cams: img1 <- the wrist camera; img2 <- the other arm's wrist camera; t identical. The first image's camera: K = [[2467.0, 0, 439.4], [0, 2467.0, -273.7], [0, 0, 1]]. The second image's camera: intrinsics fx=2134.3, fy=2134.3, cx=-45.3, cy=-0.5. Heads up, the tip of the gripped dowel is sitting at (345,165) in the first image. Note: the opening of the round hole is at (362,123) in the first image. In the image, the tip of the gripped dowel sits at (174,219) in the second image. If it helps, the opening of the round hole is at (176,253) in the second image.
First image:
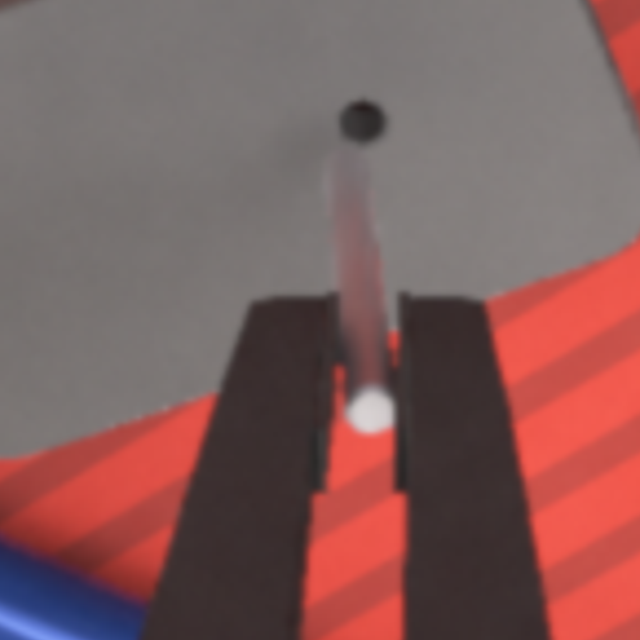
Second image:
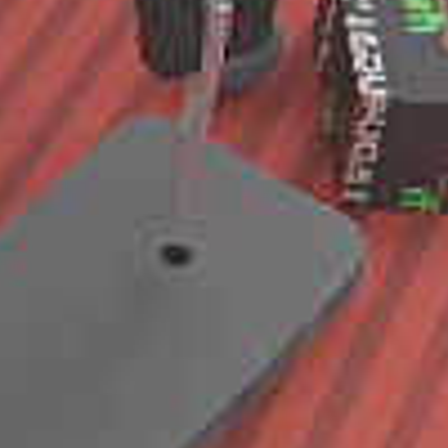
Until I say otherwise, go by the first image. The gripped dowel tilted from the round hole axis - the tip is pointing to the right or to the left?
left
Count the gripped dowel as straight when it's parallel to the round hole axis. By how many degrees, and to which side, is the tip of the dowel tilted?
5° to the left
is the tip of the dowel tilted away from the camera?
yes
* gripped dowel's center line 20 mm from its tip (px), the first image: (357,275)
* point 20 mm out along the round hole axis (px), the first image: (355,232)
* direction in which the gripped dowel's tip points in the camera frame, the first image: [-0.08, -0.29, 0.95]
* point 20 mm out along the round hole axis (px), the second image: (189,158)
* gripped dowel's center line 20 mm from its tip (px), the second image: (195,115)
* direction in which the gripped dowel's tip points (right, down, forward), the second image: [-0.09, 0.80, 0.60]
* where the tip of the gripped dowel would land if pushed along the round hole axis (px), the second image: (169,256)
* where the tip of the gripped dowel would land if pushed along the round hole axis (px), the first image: (349,124)
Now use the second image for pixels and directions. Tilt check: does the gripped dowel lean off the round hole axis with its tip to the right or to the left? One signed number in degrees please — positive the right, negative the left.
-3
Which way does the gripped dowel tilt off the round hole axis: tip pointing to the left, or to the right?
left
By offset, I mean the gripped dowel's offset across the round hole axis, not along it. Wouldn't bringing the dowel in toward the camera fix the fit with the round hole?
No
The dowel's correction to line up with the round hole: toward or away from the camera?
Away
